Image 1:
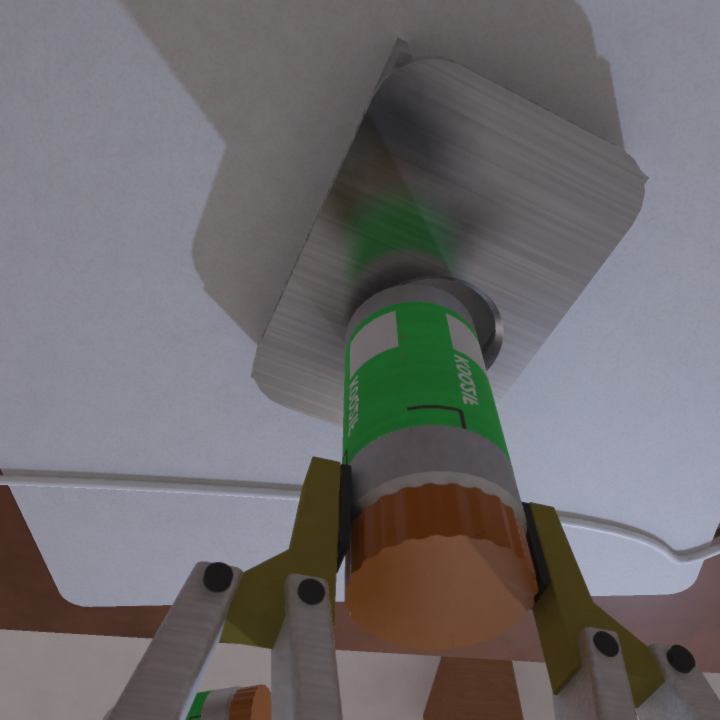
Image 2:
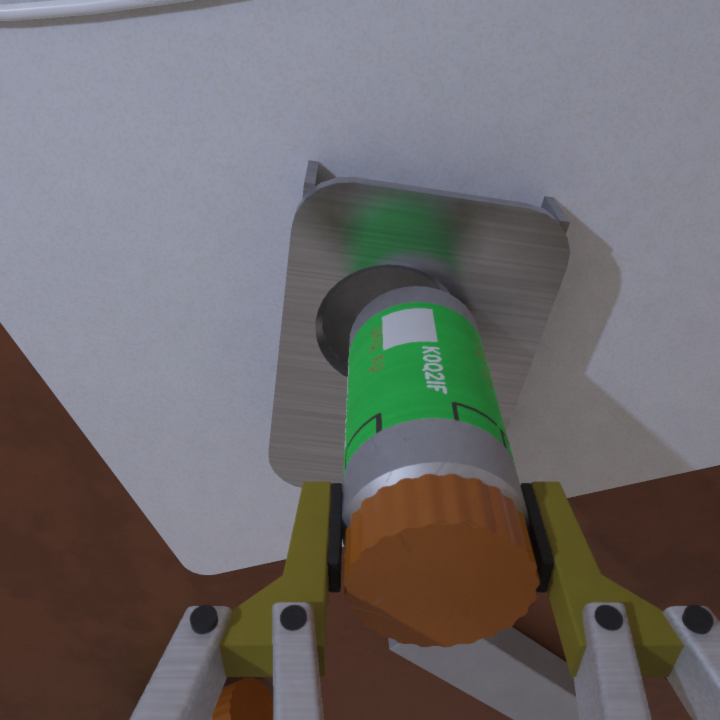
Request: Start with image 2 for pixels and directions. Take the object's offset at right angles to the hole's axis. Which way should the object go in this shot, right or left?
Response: It should go left.
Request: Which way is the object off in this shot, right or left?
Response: It's off to the right.
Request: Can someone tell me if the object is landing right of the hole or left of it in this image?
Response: It's landing right of it.
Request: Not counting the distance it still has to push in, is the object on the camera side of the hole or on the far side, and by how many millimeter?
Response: On the far side, 2.1 mm.
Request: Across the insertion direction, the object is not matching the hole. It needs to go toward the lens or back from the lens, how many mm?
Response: Toward the lens, 2.1 mm.
